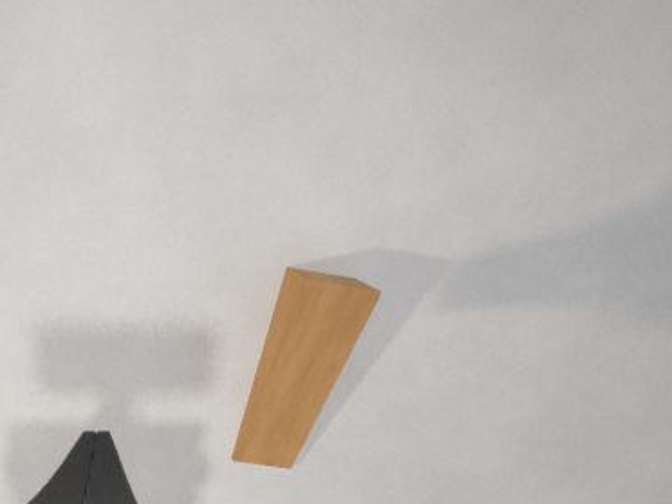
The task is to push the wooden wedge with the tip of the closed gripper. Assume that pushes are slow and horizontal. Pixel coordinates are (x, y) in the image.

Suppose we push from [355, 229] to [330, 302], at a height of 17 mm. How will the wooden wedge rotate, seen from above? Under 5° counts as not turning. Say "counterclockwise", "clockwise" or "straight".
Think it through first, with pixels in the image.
In the image, it goes mostly down.
The center of mass is at [301, 357]. Projected to the push's height, it's at [309, 366].
The push's line passes through the center of mass.
Pushing down, through the center of mass, slides it with almost no turn.
Answer: straight
